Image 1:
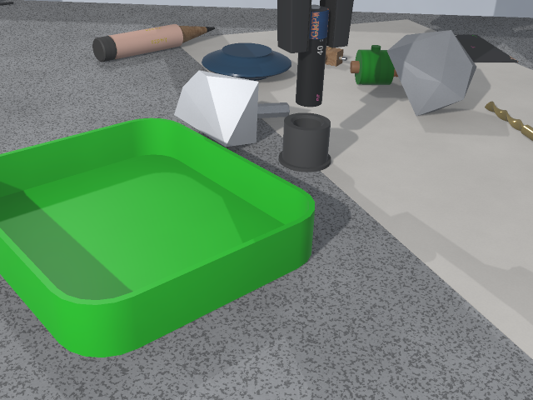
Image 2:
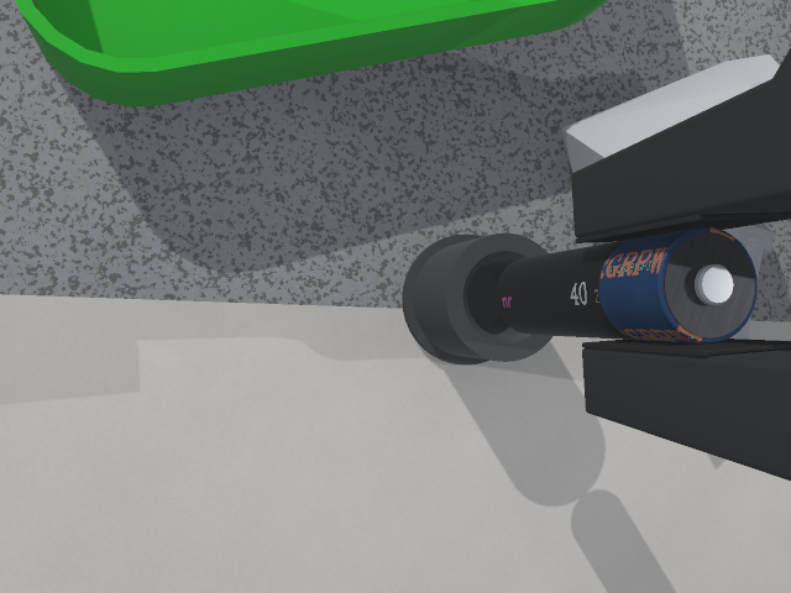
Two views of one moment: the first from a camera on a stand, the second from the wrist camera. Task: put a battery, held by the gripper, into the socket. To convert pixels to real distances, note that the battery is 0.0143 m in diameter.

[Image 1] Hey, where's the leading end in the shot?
(308, 102)
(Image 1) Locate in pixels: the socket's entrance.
(307, 121)
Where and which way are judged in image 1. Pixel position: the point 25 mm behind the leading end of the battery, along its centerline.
(311, 57)
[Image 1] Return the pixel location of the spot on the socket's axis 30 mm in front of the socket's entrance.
(310, 68)
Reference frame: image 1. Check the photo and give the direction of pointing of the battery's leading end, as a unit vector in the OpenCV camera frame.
[-0.03, 0.87, 0.49]
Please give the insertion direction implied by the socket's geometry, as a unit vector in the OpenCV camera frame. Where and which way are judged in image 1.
[-0.03, 0.87, 0.49]
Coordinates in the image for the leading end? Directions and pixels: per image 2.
(530, 295)
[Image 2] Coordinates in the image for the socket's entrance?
(506, 297)
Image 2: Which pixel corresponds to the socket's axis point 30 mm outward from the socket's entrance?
(582, 292)
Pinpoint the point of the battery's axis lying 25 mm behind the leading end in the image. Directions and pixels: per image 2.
(602, 291)
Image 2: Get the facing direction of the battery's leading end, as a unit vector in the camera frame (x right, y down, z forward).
[-0.27, 0.03, 0.96]
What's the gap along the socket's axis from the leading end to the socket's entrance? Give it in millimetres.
10.8 mm
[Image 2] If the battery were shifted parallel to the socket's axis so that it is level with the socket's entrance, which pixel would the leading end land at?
(506, 297)
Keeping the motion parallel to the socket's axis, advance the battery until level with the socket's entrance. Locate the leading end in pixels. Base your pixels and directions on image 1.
(307, 121)
